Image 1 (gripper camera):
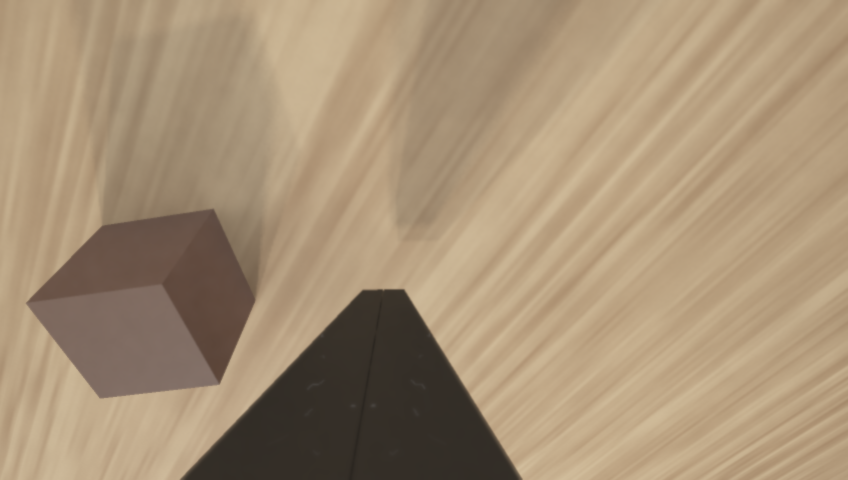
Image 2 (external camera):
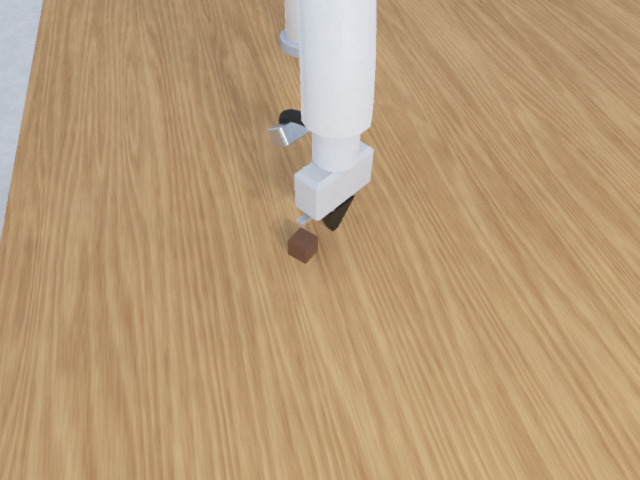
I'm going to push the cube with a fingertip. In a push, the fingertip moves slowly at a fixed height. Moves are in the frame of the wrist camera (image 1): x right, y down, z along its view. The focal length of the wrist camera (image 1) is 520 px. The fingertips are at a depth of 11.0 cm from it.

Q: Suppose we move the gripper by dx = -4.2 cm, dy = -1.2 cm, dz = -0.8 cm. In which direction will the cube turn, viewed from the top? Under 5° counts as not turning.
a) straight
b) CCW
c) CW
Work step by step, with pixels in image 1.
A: The push goes from (385, 306) to (170, 248).
In image 1, it goes mostly left.
The center of mass is at (158, 301). Projected to the push's height, it's at (164, 292).
The push's line passes above the center of mass.
Pushing left, above the center of mass, turns it counterclockwise.
Answer: b

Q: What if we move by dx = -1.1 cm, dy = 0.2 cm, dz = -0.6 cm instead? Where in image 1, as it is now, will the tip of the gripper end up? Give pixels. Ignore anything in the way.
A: (327, 319)
